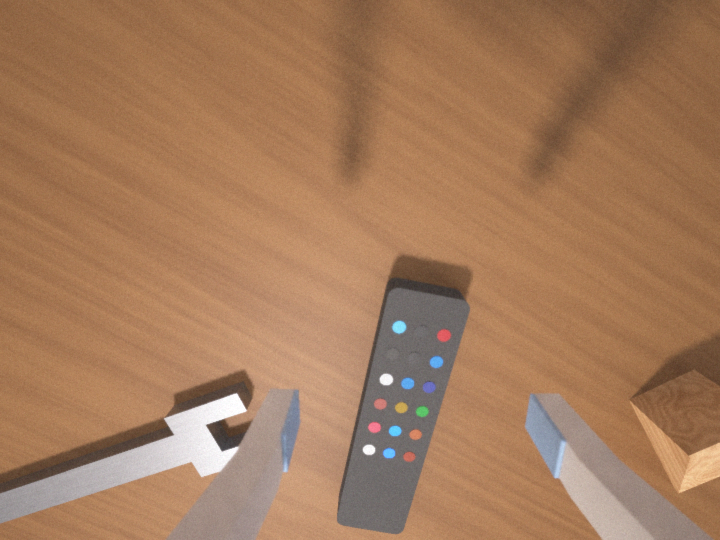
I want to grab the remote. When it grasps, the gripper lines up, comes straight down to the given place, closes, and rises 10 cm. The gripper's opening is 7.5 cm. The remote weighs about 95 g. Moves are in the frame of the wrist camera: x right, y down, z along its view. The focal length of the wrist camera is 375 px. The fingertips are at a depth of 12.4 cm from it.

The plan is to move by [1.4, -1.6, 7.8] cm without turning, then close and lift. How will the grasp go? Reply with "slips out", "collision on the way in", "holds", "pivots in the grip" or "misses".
holds

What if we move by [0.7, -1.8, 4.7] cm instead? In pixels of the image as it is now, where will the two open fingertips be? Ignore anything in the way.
[332, 330] and [497, 333]

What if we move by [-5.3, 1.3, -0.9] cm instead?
[124, 458] and [366, 464]

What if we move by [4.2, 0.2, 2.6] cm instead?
[415, 387] and [604, 390]

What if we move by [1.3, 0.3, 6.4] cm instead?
[345, 365] and [495, 368]
